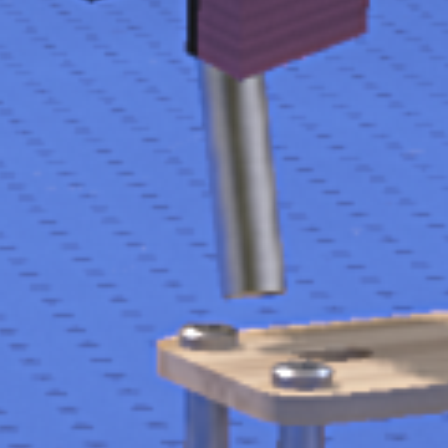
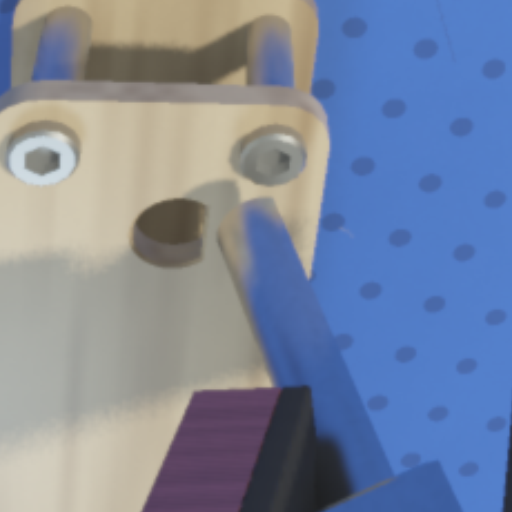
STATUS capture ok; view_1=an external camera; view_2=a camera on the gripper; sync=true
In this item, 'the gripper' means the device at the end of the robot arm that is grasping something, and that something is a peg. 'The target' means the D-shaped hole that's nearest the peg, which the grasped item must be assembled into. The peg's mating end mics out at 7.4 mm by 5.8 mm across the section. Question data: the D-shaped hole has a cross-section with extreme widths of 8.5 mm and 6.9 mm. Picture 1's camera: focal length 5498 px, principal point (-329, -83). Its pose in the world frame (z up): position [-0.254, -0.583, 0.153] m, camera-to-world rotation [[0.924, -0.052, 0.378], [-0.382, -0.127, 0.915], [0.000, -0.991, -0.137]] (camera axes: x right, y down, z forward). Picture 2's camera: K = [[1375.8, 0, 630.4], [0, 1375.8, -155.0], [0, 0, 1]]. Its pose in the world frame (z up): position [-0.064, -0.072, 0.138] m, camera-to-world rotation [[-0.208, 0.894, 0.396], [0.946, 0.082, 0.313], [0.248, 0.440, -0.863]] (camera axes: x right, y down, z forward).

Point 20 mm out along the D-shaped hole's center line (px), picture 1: (333, 171)
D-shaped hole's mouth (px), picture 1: (330, 352)
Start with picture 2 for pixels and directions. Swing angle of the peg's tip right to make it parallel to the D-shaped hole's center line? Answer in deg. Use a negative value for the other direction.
15
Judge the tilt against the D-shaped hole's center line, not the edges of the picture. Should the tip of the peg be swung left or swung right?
It should be swung right.
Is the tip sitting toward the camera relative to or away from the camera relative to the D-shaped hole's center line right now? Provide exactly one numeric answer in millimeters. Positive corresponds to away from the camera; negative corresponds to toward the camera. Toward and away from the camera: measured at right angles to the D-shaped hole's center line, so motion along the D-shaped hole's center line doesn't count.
-5
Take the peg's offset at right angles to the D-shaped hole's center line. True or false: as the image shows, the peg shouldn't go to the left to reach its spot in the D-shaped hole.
False
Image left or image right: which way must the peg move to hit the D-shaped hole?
Image left
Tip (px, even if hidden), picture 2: (254, 224)
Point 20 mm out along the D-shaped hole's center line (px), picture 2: (167, 388)
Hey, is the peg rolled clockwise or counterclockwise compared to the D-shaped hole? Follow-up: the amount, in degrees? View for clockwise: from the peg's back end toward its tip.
Counterclockwise, 14 degrees
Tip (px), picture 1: (254, 297)
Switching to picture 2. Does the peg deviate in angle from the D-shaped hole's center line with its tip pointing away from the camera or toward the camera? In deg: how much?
Toward, 1 degree
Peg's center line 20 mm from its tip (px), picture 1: (235, 115)
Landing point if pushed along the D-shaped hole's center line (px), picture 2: (253, 189)
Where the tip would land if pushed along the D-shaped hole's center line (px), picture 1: (253, 344)
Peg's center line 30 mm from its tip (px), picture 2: (354, 467)
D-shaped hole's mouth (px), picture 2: (176, 233)
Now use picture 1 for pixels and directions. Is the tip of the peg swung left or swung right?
It's swung right.
